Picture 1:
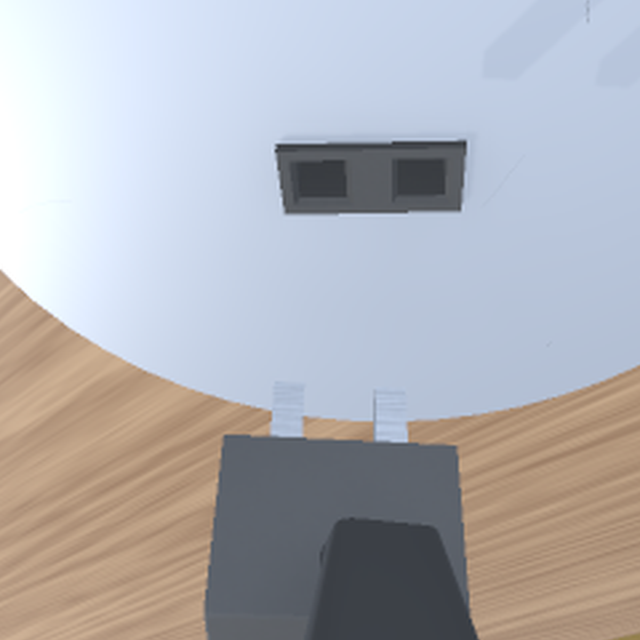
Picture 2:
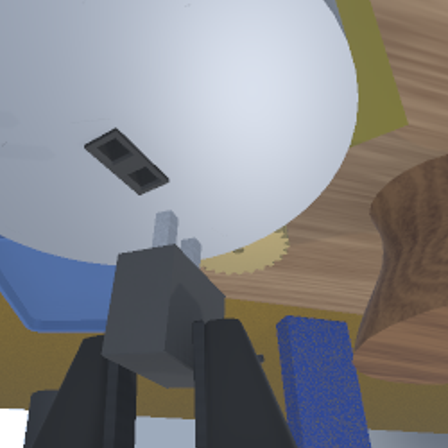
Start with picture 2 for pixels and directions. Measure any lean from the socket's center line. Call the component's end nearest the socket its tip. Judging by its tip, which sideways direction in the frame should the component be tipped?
Left
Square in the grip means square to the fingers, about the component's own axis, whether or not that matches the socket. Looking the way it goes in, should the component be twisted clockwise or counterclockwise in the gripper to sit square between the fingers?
It should be twisted clockwise in the gripper.
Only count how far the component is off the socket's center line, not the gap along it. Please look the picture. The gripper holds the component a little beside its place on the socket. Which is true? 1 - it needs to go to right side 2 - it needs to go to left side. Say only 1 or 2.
2
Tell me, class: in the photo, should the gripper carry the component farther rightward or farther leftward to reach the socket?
It should carry it farther leftward.
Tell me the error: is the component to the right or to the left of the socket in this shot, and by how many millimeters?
To the right, 12.6 millimeters
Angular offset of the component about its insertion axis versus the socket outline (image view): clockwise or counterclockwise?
clockwise
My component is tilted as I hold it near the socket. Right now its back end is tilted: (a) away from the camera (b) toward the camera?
a
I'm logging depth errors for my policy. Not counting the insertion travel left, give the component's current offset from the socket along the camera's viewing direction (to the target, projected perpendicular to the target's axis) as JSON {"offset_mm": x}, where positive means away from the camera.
{"offset_mm": -4.2}
